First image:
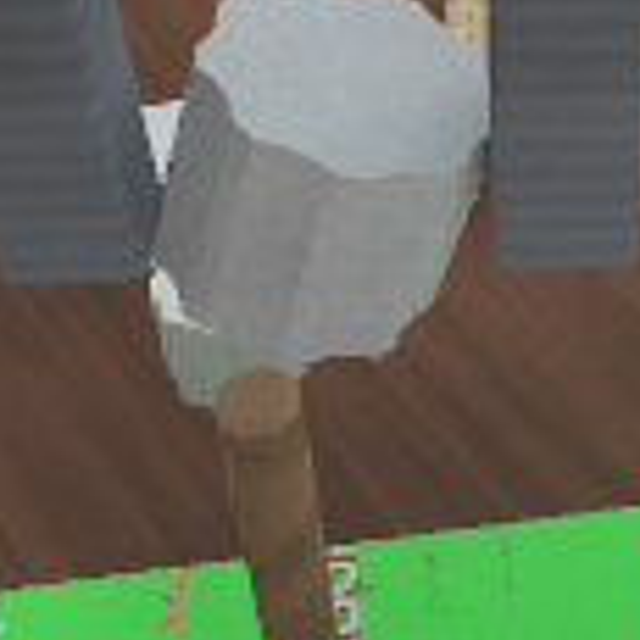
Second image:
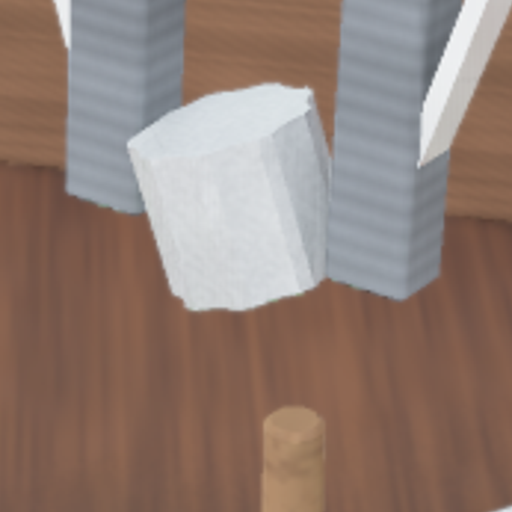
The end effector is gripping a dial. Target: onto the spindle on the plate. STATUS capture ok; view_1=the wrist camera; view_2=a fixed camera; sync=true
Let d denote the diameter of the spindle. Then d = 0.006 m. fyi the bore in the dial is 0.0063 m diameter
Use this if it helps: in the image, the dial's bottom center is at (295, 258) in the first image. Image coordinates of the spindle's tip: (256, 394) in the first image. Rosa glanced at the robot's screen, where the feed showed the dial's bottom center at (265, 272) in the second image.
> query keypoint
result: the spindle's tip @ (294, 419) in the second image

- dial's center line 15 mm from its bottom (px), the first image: (354, 77)
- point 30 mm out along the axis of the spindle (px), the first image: (193, 53)
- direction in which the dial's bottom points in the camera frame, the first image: [-0.34, 0.75, 0.57]
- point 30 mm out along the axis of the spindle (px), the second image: (300, 138)
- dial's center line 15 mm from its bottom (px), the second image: (222, 125)
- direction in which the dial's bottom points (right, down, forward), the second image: [0.23, 0.88, 0.41]
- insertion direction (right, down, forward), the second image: [-0.06, 0.84, 0.54]
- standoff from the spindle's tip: 14 mm
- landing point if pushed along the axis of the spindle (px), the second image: (263, 401)
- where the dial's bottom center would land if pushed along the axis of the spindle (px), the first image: (316, 404)
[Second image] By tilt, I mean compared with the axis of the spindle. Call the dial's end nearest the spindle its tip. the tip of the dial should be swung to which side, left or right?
left
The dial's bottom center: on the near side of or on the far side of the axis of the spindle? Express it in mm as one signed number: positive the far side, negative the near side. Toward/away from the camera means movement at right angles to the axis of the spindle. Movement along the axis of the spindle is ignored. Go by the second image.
3
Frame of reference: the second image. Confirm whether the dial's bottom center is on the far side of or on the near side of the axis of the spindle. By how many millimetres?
far side, 3 mm
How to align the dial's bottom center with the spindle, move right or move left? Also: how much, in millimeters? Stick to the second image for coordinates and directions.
right, 3 mm
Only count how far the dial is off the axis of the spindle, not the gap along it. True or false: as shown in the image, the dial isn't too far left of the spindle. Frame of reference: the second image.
False
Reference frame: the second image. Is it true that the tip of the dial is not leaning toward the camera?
No
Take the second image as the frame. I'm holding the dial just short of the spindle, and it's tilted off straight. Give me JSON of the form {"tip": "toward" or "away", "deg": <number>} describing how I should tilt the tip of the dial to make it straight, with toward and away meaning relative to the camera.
{"tip": "away", "deg": 8.7}
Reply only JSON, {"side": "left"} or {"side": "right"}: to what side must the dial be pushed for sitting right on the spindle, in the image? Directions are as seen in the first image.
{"side": "left"}
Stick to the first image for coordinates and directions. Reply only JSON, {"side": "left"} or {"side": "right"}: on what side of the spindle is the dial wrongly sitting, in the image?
{"side": "right"}
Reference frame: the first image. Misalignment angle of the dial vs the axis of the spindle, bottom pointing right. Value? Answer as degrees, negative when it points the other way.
-18.2
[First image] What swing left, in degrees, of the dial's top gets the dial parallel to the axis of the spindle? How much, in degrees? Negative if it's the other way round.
18.2
